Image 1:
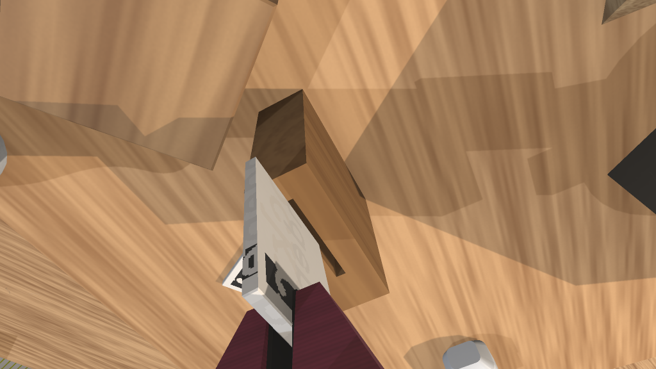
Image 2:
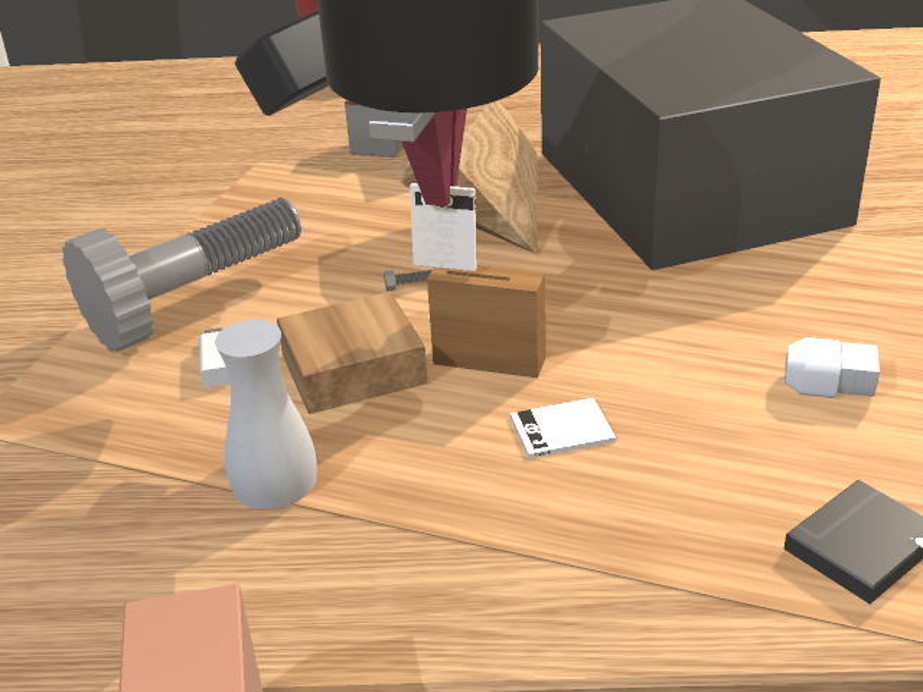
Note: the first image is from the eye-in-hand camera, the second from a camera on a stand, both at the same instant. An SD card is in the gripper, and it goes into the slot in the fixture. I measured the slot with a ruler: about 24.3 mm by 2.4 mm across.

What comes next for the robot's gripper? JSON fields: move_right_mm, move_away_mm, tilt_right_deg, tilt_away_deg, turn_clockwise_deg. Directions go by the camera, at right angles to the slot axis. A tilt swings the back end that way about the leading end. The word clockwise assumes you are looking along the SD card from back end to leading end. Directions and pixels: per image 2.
{"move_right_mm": 12.2, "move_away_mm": -3.7, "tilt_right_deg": -2, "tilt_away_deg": -6, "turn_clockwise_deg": 0}
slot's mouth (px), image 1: [316, 240]
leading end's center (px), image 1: [285, 206]
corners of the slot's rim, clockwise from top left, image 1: [282, 203], [292, 198], [345, 273], [336, 277]
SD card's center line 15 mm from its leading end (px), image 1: [291, 258]
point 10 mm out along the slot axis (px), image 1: [318, 275]
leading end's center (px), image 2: [444, 267]
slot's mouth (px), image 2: [477, 275]
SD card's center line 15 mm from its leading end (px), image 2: [443, 230]
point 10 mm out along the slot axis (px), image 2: [476, 252]
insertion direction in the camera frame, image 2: [0.05, 0.82, 0.57]
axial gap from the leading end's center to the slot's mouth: 2.3 mm
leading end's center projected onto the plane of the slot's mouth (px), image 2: [445, 272]
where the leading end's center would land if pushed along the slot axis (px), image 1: [285, 199]
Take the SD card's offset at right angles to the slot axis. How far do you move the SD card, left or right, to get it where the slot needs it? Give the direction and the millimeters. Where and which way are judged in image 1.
6.2 mm right
